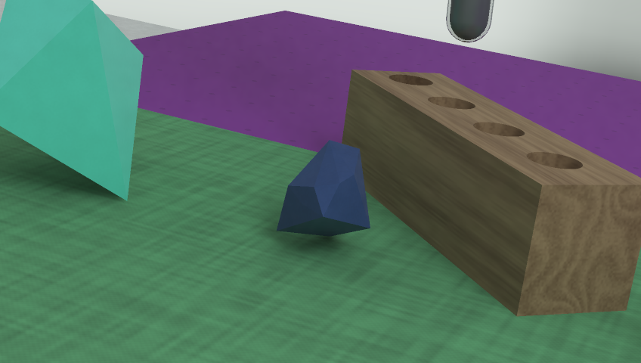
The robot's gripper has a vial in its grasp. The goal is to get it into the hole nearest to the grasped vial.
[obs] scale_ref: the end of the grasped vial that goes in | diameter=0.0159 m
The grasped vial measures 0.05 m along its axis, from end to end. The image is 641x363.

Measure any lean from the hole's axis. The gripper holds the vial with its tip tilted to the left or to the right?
The tip is tilted to the right.
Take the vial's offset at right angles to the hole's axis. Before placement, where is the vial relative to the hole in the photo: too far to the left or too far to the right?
It's too far to the right.
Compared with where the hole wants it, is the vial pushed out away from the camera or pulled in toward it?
Pushed out
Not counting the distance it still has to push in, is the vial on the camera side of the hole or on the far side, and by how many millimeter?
On the far side, 6.1 mm.
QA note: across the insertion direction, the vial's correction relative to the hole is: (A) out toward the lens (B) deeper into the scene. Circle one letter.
A
